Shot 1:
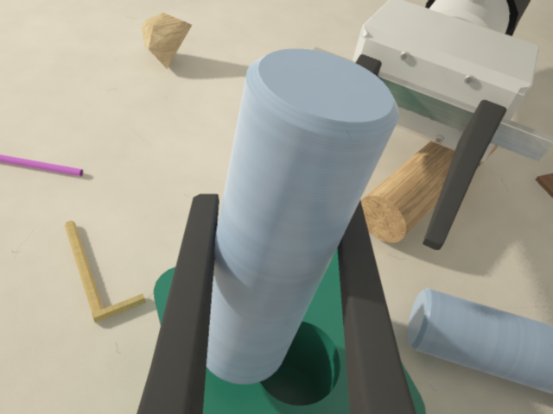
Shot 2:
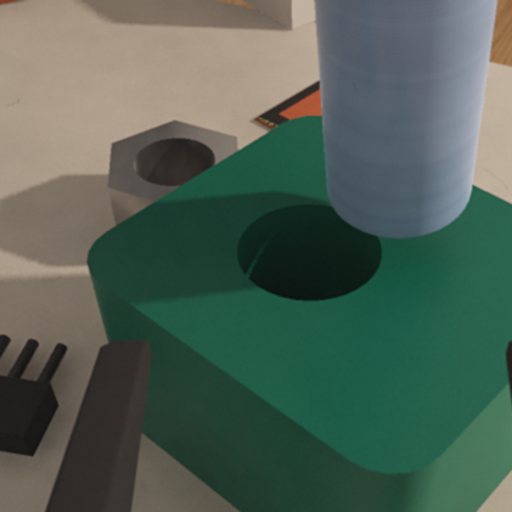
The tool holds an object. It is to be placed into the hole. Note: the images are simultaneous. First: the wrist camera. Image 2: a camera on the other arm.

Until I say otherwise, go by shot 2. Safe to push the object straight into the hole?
Not yet. Tilt the object's top 3° right and 8° away from the camera, pivoting on its bottom. Move the object 18.3 mm left and 9.5 mm towards the camera. Then slide it straight in.
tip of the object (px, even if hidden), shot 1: (241,343)
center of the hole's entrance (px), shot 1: (297,360)
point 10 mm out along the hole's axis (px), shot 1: (301,348)
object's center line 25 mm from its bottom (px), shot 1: (254,302)
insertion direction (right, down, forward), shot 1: [-0.09, 0.65, 0.75]
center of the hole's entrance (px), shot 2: (309,249)
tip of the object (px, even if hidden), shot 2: (398,190)
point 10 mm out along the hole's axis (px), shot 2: (309,212)
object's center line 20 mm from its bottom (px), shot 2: (400,115)
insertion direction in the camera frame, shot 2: [-0.02, 0.65, 0.76]
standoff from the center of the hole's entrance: 9.6 mm
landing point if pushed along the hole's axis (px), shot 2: (394,225)
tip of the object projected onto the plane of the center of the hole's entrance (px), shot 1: (240,354)
